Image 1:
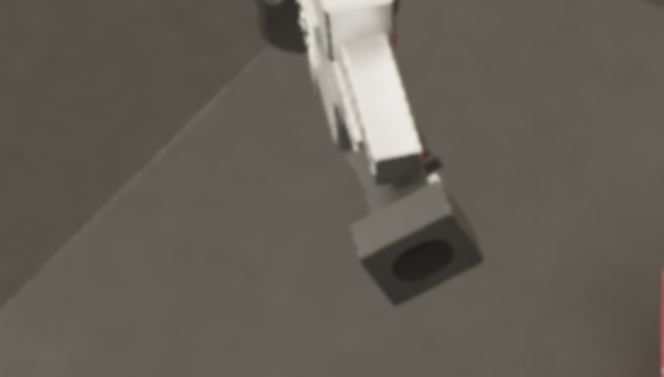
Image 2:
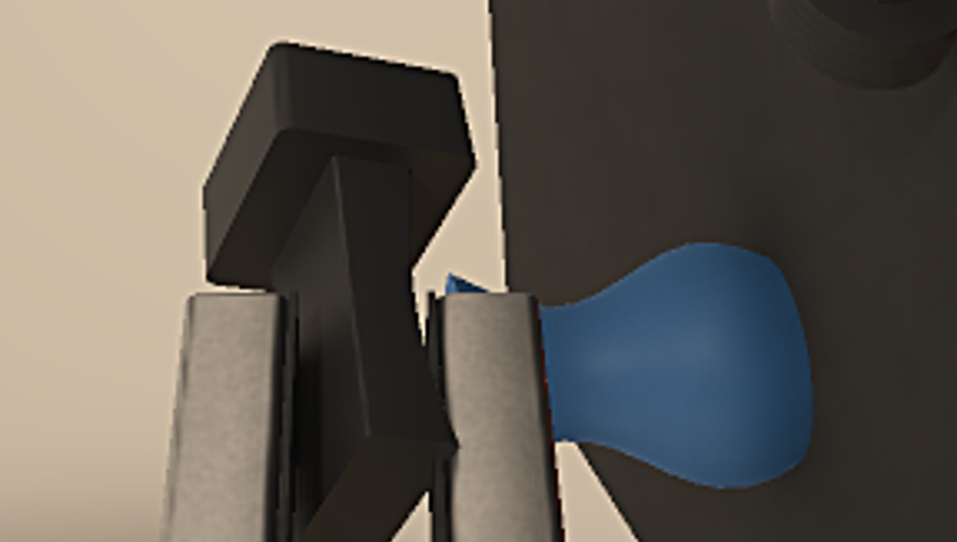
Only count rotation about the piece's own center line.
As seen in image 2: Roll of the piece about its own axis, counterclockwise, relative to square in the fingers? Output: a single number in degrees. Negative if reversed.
-21
